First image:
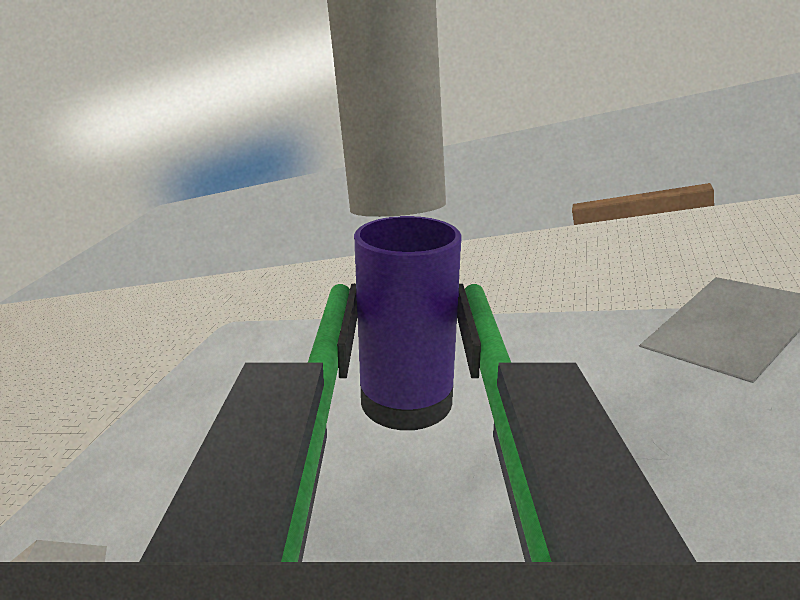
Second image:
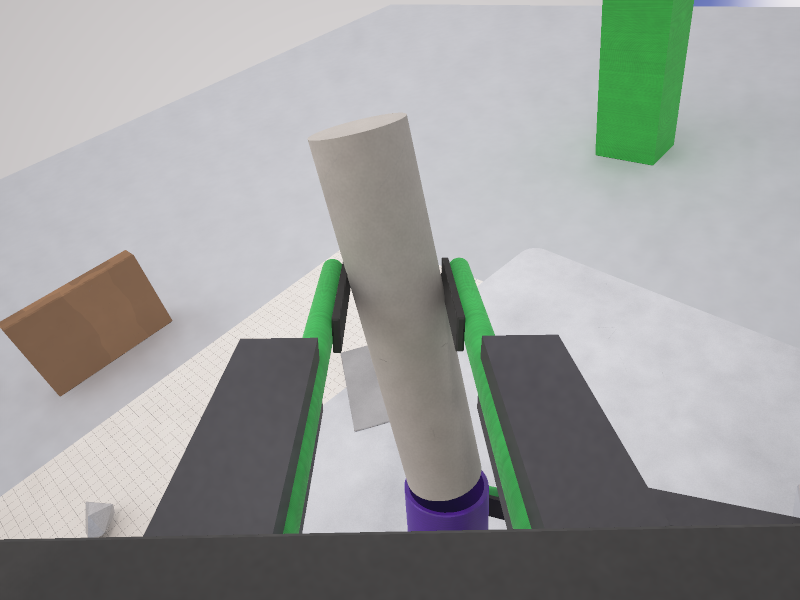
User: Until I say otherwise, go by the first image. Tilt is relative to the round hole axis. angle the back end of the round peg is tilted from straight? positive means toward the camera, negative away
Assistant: -8.0°
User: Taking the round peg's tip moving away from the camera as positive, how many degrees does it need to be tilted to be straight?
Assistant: 8.0°
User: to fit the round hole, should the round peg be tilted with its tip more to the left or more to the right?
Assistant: left
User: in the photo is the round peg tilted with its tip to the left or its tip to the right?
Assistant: right
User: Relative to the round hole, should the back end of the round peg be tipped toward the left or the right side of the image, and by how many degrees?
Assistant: Toward the right side, 4.5 degrees
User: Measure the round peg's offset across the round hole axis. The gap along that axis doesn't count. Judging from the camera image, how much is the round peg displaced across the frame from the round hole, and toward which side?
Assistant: 3 mm toward the left
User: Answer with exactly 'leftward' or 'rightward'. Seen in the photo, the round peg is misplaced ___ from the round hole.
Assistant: leftward
